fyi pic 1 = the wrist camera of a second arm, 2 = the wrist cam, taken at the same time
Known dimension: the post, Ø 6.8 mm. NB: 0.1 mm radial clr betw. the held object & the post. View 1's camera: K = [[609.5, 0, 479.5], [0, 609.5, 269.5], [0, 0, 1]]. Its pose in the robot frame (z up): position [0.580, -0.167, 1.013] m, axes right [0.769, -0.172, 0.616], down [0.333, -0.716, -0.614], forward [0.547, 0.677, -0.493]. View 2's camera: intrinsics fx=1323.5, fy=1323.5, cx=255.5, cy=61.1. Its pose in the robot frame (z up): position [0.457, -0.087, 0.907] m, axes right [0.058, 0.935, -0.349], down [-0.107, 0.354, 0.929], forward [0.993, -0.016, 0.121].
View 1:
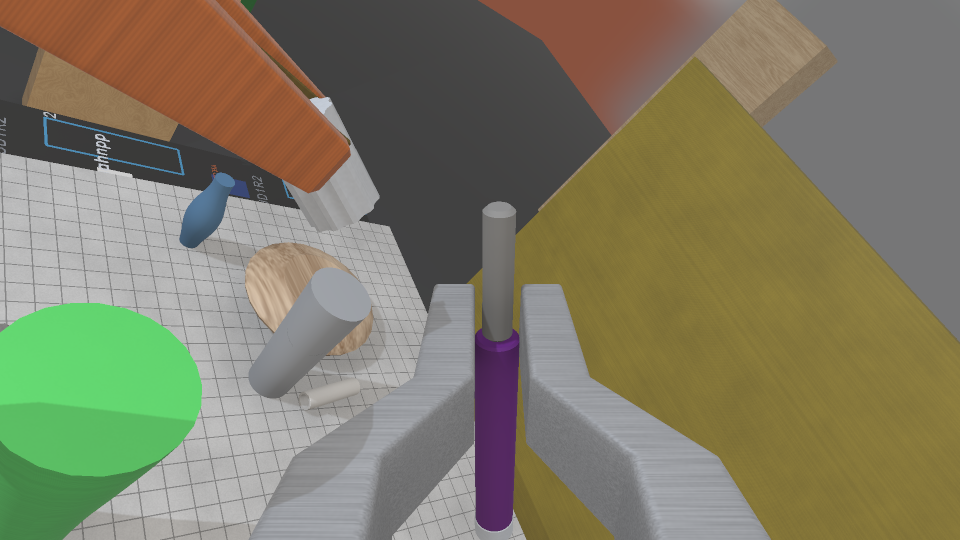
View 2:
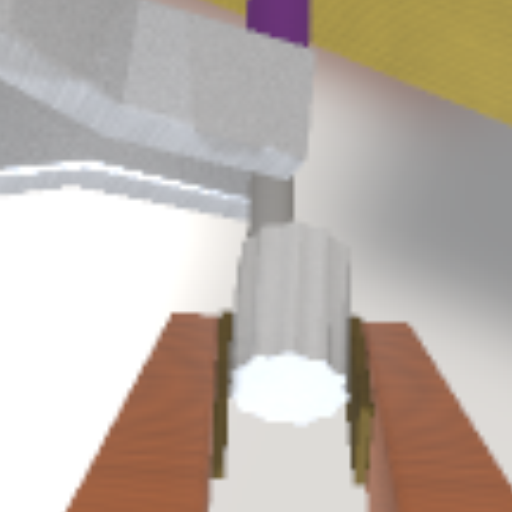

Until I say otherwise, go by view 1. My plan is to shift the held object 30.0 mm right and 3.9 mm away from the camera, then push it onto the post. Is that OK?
No. Tilt the held object's rear end 19° right and 6° away from the camera, pivoting on its leading end. Then make that move, and push it straight on.
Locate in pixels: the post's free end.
x=499, y=206
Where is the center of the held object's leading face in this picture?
x=344, y=208
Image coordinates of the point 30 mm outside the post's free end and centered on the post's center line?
x=502, y=50
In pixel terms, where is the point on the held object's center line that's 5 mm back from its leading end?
x=332, y=187
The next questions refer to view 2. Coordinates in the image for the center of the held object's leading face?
x=294, y=258
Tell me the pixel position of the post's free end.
x=267, y=310
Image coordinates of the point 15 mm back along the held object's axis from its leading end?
x=289, y=358
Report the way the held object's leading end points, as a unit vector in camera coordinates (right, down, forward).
[0.06, -0.67, 0.74]
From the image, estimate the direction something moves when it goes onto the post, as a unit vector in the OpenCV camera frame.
[0.04, -0.88, 0.47]
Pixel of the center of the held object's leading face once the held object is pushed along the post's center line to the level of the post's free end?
x=295, y=239
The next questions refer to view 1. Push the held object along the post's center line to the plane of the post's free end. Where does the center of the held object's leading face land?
x=346, y=221
